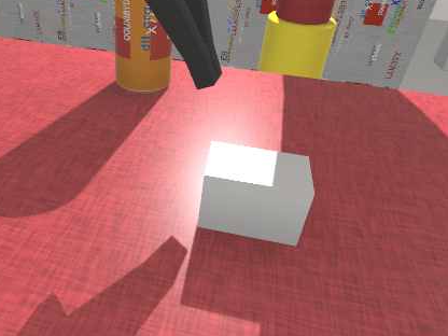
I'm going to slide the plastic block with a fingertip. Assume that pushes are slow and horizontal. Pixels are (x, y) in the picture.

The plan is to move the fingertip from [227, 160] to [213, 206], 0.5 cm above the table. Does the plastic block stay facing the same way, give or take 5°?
No
